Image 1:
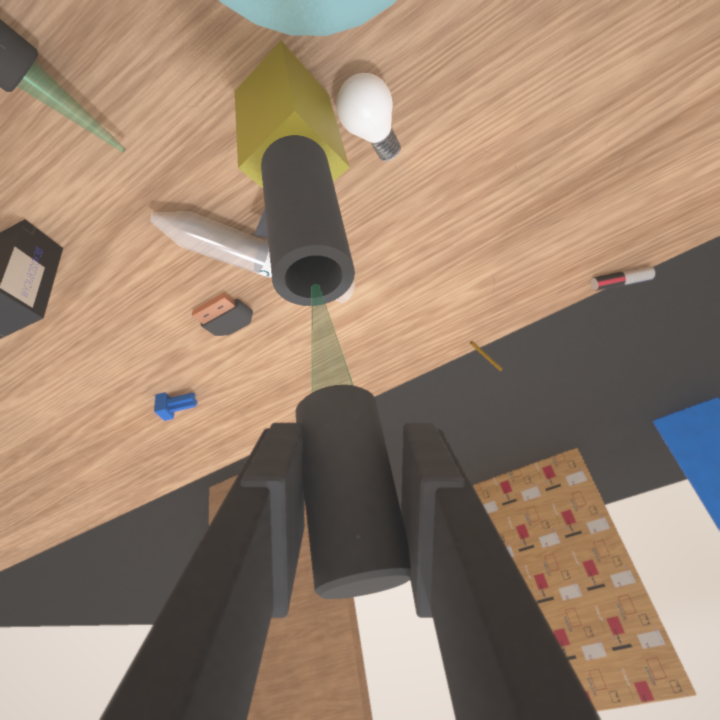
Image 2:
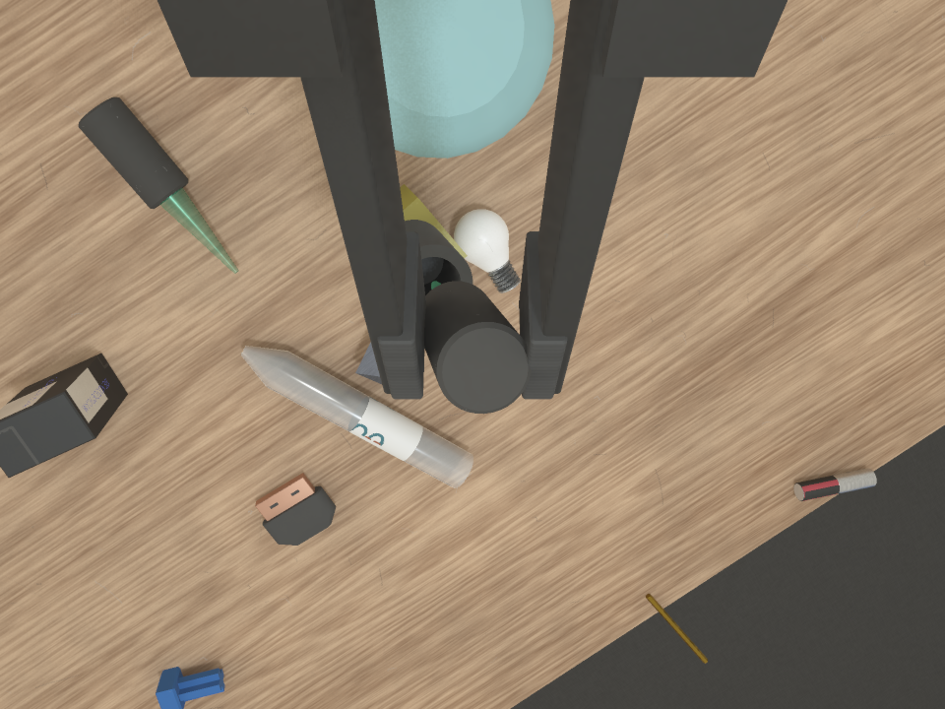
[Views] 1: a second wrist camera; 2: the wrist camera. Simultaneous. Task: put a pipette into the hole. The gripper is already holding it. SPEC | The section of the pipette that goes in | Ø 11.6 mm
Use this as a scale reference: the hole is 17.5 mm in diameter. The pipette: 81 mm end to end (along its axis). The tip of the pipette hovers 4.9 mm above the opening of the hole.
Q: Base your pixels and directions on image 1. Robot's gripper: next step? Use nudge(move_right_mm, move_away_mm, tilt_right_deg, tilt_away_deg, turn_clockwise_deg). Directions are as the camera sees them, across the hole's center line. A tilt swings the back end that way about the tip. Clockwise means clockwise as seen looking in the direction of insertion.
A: nudge(0.0, 1.1, 0, 0, 0)
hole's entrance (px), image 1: (314, 277)
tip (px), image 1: (315, 286)
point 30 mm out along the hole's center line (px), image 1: (327, 357)
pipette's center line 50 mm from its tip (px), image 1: (341, 441)
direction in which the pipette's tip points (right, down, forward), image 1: [-0.17, -0.81, 0.57]
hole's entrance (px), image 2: (433, 284)
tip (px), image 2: (435, 284)
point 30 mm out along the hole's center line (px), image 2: (447, 308)
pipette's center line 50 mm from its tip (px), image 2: (461, 328)
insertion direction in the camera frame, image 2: [-0.17, -0.30, 0.94]
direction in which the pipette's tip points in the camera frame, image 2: [-0.17, -0.30, 0.94]
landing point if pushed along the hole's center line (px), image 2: (433, 281)
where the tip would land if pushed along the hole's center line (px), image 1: (313, 275)
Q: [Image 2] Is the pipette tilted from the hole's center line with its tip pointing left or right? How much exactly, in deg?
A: 0°
